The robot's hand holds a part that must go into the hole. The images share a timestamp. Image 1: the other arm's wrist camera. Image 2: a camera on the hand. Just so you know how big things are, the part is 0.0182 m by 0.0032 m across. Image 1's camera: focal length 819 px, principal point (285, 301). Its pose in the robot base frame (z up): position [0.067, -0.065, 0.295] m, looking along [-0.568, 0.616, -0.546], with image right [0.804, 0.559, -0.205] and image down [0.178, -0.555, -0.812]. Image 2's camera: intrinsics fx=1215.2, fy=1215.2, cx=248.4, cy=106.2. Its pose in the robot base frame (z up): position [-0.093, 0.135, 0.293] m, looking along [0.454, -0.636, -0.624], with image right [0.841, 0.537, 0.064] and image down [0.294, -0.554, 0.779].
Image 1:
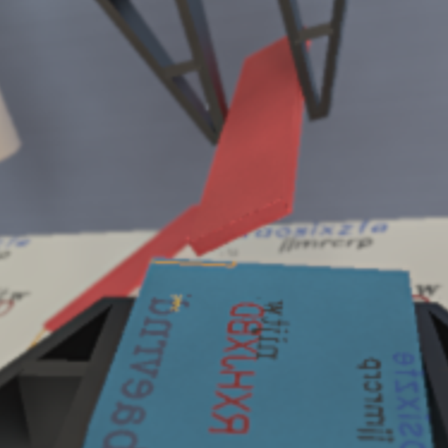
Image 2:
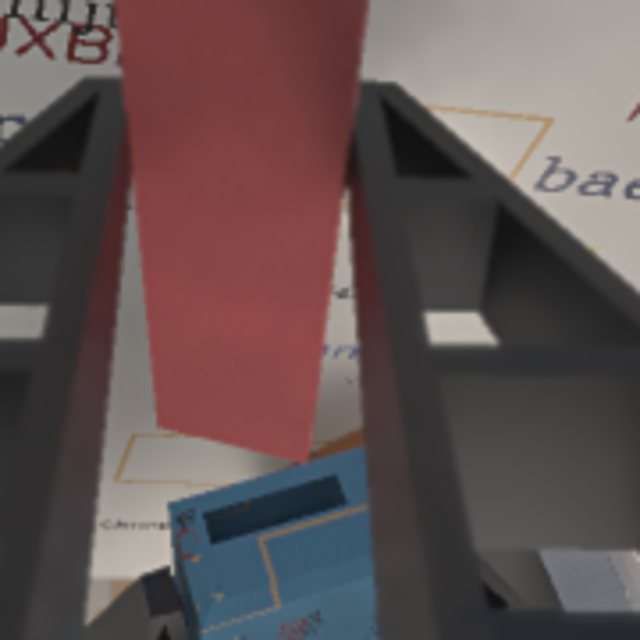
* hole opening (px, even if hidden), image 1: (261, 327)
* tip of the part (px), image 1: (238, 229)
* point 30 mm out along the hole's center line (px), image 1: (275, 222)
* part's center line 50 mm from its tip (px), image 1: (262, 116)
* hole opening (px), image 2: (275, 508)
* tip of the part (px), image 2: (234, 434)
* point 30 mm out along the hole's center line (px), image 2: (283, 413)
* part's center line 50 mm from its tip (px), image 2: (238, 191)
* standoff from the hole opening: 27.6 mm
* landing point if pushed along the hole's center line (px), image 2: (233, 519)
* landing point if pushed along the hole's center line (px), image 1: (217, 326)
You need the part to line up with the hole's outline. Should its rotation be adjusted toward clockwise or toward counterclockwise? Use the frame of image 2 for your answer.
It should be adjusted toward counterclockwise.
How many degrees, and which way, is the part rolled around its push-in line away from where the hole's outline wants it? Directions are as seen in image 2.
31° clockwise.
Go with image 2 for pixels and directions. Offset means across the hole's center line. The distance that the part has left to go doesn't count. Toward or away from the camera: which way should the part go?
Away from the camera
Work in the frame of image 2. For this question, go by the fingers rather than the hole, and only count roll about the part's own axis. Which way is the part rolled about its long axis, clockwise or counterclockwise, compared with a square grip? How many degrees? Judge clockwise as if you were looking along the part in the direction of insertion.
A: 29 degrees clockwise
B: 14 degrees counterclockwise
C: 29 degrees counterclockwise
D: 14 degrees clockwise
D
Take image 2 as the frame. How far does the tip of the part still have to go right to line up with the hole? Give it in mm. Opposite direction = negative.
5.7
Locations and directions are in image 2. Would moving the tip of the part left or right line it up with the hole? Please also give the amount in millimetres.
right, 5.7 mm
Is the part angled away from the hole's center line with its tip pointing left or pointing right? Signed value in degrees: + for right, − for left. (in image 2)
0
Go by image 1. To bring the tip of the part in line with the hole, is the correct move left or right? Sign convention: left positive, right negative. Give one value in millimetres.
-5.9
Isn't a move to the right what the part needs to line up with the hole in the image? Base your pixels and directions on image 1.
Yes
